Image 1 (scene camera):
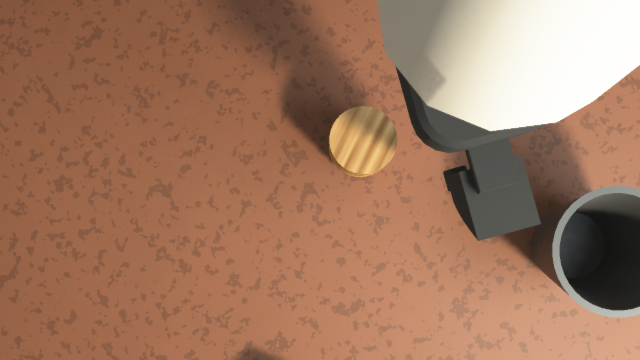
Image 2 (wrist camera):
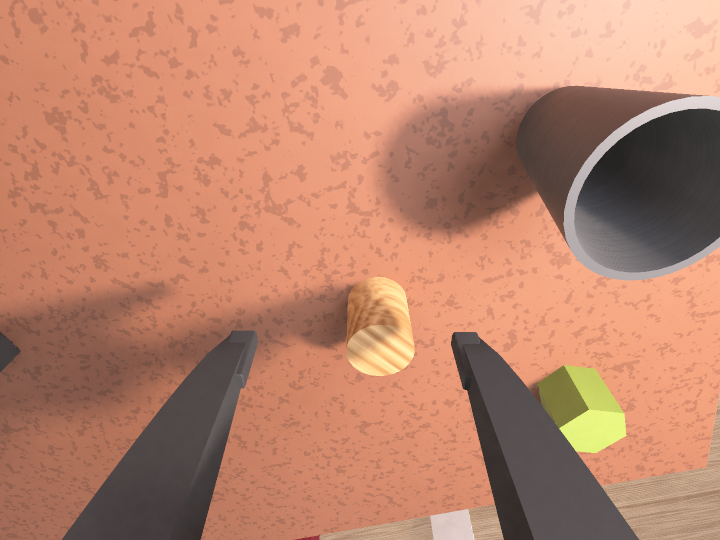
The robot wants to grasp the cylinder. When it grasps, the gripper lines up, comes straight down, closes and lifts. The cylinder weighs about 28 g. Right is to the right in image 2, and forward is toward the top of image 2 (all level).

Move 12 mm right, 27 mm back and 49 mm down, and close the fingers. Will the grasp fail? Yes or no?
No
